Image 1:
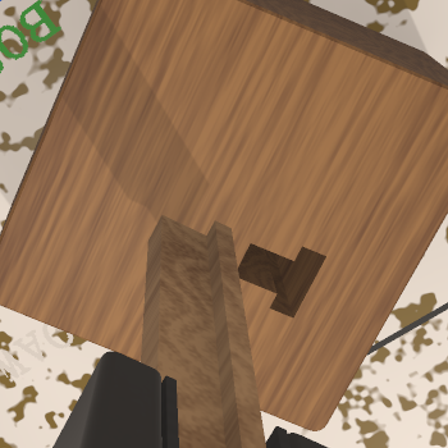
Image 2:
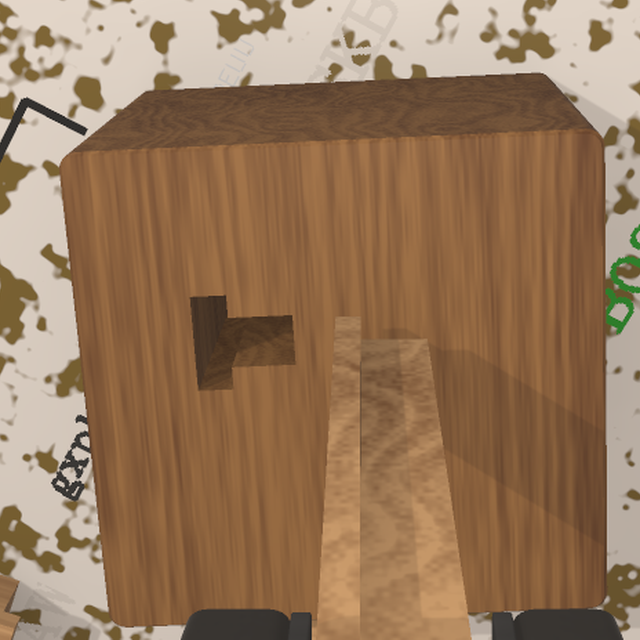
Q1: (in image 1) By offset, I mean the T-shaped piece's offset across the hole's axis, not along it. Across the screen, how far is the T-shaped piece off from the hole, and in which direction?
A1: 15.0 mm to the left

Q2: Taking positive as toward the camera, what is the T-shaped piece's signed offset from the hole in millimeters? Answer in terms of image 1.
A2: +11.5 mm

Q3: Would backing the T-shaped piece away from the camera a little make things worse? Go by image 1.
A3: No

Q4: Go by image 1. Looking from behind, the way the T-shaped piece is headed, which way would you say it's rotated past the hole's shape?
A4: Clockwise.

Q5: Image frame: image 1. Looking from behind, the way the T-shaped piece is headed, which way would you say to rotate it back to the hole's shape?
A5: Counterclockwise.
